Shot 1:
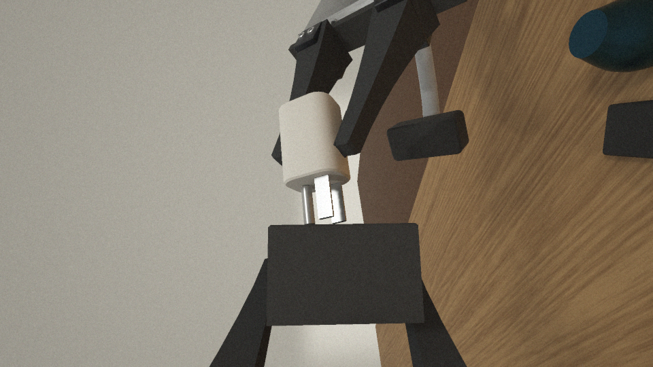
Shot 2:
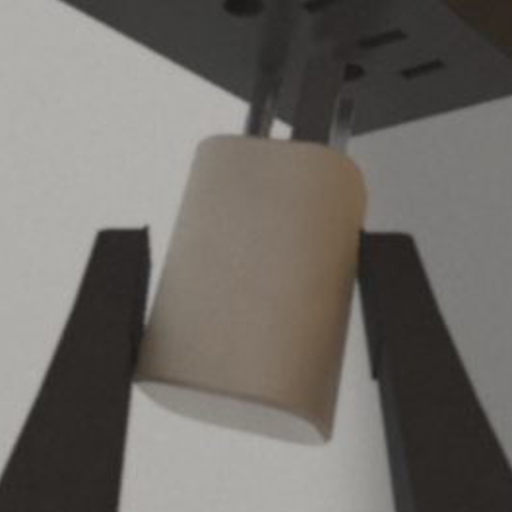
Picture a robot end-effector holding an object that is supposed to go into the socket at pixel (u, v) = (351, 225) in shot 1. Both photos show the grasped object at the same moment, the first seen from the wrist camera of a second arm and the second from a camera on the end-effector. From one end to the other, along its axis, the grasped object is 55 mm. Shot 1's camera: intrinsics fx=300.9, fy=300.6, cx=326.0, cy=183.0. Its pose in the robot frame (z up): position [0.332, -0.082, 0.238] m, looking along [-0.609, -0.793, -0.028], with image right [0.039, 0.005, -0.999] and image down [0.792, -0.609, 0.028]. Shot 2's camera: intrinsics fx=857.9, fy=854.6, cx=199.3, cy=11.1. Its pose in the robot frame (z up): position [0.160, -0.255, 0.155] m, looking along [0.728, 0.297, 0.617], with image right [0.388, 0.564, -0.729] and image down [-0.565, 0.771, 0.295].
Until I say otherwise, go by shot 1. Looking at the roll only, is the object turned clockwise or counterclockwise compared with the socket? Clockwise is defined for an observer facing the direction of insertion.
clockwise

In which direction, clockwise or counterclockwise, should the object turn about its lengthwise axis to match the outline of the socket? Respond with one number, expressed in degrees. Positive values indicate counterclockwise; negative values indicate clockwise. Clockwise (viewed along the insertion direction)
26

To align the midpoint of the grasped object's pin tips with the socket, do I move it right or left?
right

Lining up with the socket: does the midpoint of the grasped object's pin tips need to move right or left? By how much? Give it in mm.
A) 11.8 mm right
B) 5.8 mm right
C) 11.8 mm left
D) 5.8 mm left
A

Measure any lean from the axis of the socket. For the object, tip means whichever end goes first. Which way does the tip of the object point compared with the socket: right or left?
Right

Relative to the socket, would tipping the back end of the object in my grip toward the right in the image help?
Yes

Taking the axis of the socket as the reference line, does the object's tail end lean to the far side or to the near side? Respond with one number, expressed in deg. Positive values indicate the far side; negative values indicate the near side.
9

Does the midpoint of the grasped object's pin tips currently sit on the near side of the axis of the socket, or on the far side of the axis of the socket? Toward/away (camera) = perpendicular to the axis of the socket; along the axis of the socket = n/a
far side

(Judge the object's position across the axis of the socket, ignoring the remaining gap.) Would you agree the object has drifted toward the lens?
No
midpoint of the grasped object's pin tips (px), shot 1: [322, 222]
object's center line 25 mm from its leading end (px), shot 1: [316, 167]
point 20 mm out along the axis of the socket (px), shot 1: [349, 176]
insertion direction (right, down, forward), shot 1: [0.01, 0.99, -0.17]
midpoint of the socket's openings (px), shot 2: [375, 63]
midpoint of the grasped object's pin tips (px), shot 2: [302, 78]
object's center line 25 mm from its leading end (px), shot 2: [274, 211]
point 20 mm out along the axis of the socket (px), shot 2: [380, 176]
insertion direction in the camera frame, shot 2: [0.07, -0.86, 0.51]
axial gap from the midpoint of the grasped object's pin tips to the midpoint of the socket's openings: 1.4 mm
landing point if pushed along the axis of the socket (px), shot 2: [302, 71]
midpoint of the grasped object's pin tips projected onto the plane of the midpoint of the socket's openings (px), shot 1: [322, 226]

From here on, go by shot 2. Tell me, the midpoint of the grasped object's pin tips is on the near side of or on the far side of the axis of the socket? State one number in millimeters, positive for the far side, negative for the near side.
2.4

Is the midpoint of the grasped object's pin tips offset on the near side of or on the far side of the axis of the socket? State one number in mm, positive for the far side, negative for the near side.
2.4
